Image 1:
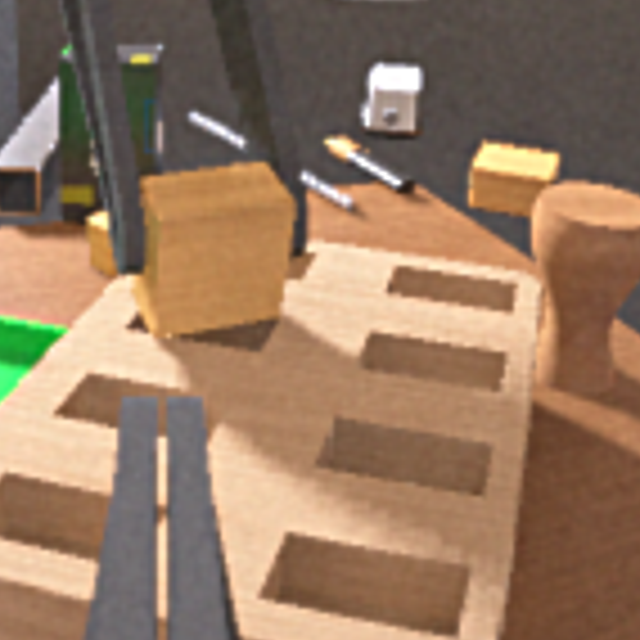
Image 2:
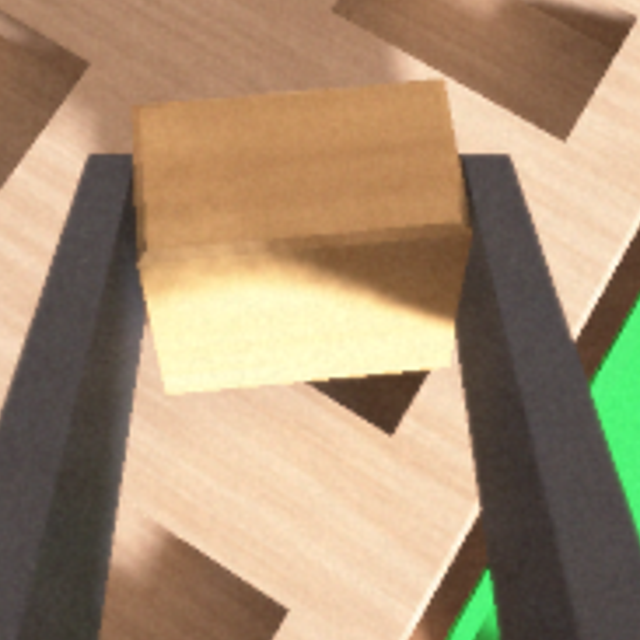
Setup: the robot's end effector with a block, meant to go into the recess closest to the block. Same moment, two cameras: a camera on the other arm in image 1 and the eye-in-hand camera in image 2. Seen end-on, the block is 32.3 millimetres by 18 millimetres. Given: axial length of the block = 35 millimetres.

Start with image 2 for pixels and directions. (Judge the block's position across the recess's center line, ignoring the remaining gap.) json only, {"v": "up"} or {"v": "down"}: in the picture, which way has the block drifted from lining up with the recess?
{"v": "down"}
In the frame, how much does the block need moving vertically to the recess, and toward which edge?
3.2 mm, toward the top edge
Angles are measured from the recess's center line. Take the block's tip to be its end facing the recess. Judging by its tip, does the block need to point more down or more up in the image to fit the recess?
up
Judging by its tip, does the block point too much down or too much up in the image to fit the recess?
down
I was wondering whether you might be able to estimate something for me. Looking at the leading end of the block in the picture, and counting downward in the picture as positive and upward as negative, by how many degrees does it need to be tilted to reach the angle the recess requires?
-13°
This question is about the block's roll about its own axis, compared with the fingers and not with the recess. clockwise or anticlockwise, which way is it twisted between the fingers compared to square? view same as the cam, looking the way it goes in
anticlockwise
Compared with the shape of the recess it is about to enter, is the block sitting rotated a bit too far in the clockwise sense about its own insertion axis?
No
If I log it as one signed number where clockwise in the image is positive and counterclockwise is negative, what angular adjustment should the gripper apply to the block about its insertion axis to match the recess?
38°
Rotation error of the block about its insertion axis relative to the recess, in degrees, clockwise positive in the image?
-38
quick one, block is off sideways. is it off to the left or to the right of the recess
to the left
